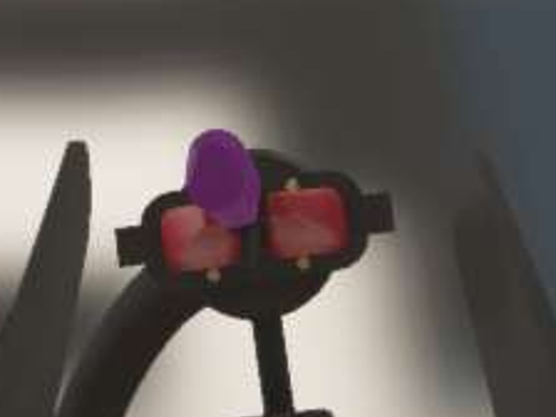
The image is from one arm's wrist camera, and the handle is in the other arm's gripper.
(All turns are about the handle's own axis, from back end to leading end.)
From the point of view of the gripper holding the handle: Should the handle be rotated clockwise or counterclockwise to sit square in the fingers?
Clockwise
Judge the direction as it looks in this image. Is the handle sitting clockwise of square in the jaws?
Yes
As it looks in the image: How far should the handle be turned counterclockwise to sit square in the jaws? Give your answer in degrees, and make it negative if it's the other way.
14.7
